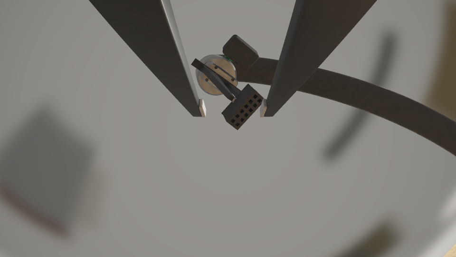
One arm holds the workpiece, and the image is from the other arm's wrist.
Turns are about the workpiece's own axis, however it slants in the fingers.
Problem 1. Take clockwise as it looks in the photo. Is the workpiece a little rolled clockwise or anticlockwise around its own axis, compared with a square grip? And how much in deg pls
Clockwise, 4.9°
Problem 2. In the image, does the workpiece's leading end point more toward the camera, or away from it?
Toward
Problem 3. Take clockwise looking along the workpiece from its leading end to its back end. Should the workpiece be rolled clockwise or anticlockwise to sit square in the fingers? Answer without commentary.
Anticlockwise
